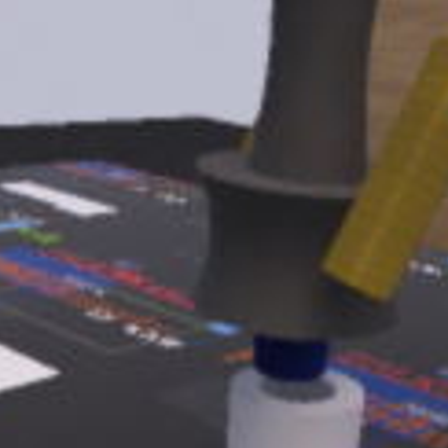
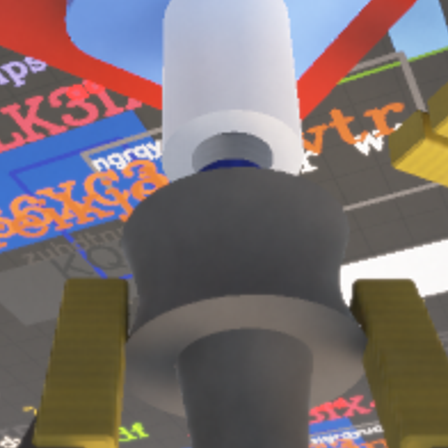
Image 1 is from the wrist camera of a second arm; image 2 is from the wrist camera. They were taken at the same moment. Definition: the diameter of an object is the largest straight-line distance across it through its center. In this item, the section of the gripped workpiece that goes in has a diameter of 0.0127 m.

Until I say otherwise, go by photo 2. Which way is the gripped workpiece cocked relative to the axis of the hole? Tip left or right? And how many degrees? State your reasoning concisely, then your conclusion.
Tip at [230, 183]
30 mm back along its center line: [243, 349]
If it were straight, that would be at [238, 349]
The difference has a component of 4.7 px right
At about 7.25 px/mm, that's 4.7 / 7.25 = 0.6 mm
Its back end leans asin(0.6 / 30) = 1° that way, so its tip points left
Answer: Left, 1 degree
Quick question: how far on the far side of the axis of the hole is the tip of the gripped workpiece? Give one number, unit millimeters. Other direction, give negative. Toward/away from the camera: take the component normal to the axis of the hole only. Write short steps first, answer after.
Photo 2: tip at [230, 183], hole at [232, 160]
Photo 1: tip at [289, 368], hole at [297, 387]
Let g be the gap along the axis, d the offset away from photo 2's camera, and s the offset to the right in photo 2
s ≈ -0.5 mm
In photo 2 it looks 3.7 mm out along the axis: 0.75 g + 0.66 d = 3.7
In photo 1 it looks 3.1 mm out along the axis: 0.93 g - 0.2 d - 0.32 s = 3.1
Solving: g = 3.5 mm, d = 1.6 mm
Answer: 1.6
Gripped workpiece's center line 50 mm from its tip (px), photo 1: [319, 48]
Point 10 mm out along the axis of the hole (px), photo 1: [302, 331]
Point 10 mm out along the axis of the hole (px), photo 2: [234, 209]
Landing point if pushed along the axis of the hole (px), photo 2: [230, 167]
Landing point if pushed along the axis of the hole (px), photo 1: [288, 387]
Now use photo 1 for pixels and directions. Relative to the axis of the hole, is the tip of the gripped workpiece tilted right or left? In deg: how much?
Left, 1 degree
